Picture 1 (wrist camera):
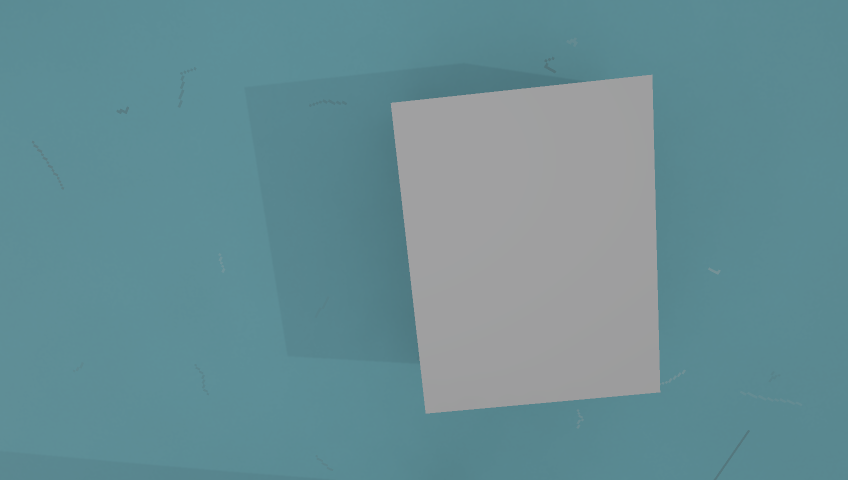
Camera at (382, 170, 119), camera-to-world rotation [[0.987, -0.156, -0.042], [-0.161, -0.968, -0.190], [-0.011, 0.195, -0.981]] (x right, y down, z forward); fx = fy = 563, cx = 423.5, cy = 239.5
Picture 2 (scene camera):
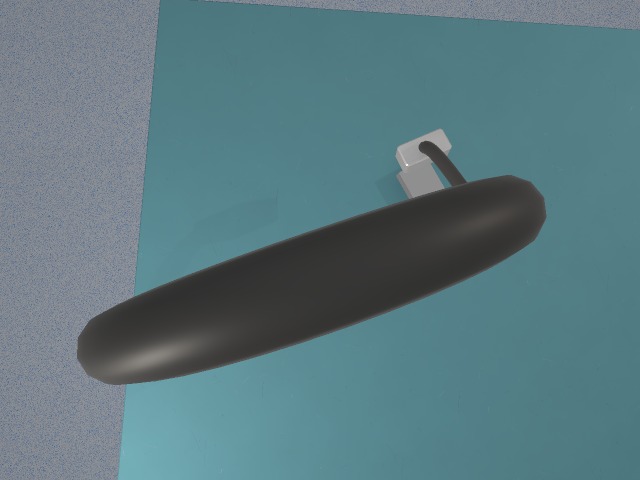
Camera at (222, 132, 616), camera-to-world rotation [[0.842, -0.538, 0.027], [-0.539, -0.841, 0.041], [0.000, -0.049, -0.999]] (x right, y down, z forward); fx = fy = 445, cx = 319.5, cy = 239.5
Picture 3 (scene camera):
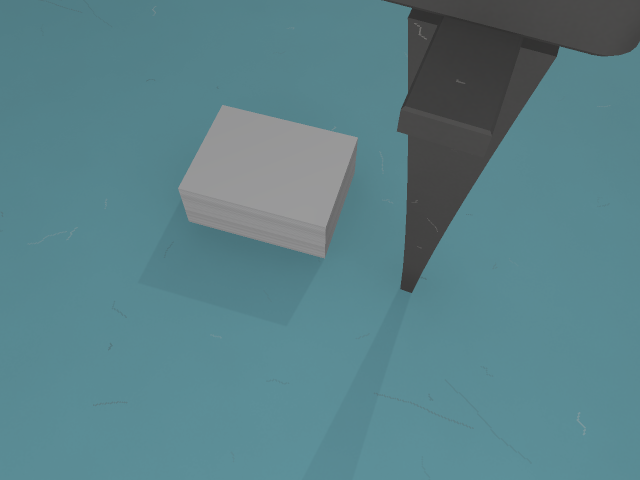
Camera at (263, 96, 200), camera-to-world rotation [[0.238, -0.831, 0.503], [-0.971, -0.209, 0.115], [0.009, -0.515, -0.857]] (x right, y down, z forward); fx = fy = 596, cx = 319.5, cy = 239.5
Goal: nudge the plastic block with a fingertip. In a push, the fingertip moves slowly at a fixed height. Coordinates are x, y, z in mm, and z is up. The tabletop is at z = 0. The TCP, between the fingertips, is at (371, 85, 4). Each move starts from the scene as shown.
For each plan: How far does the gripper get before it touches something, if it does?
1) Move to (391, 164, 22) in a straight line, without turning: About 33 mm
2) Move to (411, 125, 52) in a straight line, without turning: All the way
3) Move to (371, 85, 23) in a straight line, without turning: All the way
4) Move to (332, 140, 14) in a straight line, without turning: All the way
